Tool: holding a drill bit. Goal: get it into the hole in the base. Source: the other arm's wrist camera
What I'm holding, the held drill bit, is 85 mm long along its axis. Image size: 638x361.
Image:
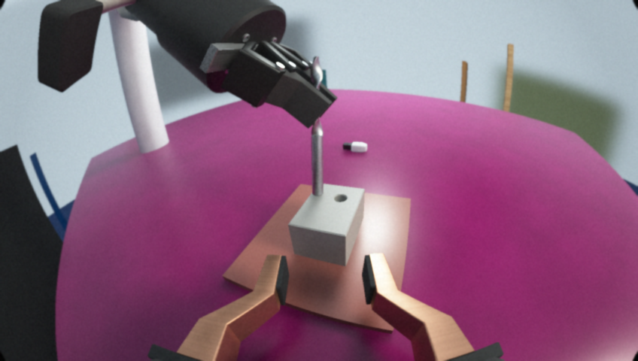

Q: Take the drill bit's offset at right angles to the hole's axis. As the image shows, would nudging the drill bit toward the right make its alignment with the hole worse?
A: No
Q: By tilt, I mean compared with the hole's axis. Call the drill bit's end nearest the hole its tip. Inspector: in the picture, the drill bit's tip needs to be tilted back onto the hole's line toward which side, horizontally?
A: Right
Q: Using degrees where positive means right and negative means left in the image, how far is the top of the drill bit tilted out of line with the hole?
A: 4°
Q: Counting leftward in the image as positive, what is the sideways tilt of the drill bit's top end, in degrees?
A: -4°
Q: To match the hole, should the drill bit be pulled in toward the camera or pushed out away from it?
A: Pulled in
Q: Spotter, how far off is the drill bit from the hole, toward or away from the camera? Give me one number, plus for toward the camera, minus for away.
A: -4.6 mm
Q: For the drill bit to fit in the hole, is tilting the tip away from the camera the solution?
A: Yes
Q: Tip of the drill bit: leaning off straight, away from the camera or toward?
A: Toward
